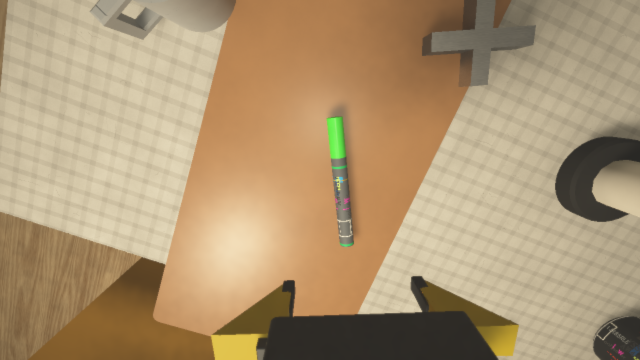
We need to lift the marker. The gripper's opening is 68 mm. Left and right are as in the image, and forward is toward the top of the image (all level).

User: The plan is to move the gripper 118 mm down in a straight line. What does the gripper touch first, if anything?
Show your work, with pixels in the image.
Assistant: Path of the gripper's tip: [352, 284] to [337, 209]
Height above the table: 149 mm to 31 mm
Nothing is in the way.
Answer: Nothing
